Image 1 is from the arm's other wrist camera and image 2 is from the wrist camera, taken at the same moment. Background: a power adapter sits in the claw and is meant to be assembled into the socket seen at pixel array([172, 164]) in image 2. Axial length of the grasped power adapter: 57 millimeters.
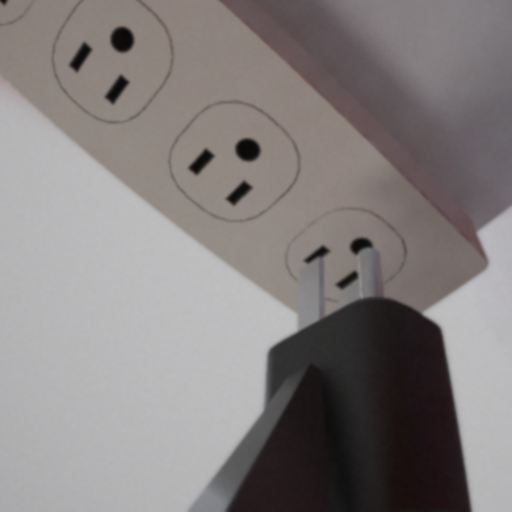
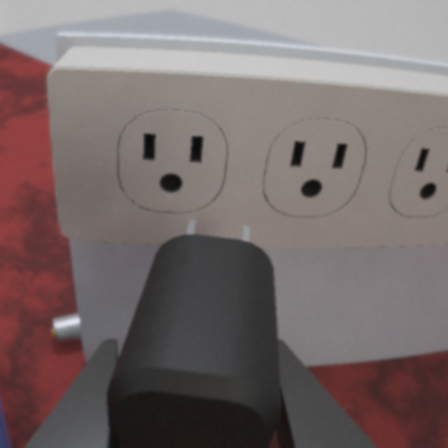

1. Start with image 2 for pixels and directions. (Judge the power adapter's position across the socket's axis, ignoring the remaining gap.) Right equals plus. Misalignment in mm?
10.3 mm

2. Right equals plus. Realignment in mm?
-10.3 mm

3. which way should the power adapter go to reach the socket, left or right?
left

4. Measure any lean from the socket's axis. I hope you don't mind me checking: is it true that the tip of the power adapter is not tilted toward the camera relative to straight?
Yes

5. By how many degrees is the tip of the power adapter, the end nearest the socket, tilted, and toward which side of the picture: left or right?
8° to the right

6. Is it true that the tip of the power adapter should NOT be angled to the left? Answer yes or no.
no

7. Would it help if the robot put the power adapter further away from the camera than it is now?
No

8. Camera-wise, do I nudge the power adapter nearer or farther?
nearer

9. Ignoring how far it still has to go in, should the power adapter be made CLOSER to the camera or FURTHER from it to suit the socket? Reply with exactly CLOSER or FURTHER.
CLOSER
